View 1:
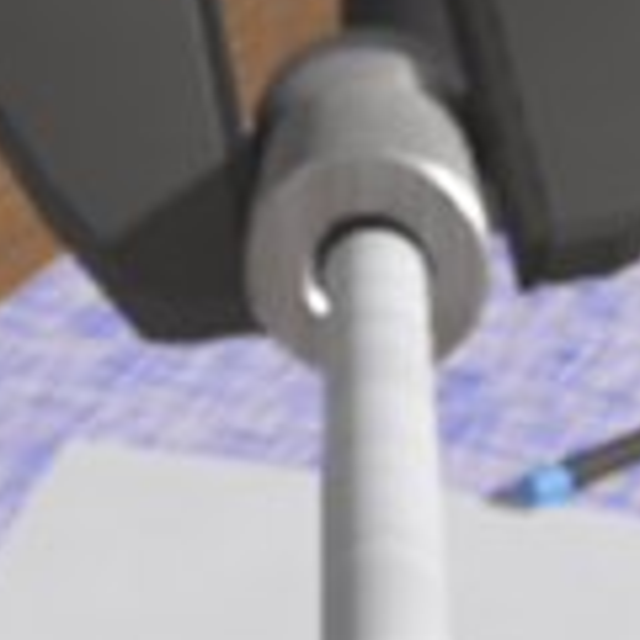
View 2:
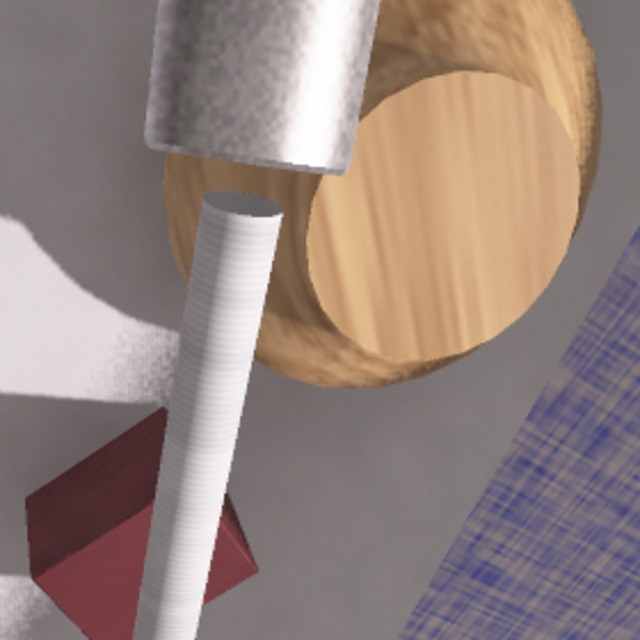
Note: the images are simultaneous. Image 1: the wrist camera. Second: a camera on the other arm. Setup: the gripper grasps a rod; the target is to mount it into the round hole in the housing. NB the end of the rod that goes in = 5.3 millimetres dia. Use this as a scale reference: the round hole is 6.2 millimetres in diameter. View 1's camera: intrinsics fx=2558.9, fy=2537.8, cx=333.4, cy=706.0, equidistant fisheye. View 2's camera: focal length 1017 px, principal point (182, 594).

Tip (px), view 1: (373, 277)
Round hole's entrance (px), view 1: (368, 269)
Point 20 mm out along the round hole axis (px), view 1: (371, 363)
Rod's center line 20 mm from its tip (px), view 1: (379, 461)
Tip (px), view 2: (243, 203)
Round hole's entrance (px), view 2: (245, 161)
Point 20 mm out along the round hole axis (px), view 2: (201, 460)
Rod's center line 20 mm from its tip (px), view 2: (194, 469)
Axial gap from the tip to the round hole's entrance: 2.5 mm
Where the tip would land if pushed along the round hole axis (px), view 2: (249, 162)
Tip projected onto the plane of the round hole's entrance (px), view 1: (373, 267)

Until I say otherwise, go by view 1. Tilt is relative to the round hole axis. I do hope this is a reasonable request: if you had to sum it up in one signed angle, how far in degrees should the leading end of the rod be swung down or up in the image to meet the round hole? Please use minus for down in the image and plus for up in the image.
-12°

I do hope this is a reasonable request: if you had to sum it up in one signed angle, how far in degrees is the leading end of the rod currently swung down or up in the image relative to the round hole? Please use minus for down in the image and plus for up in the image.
+12°

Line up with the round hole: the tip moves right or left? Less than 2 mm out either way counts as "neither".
neither

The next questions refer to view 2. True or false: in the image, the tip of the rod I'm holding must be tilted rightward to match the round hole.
False

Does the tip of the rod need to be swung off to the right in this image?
No.

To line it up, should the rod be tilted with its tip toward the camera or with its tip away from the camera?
Tilt it 12° with its tip away from the camera.
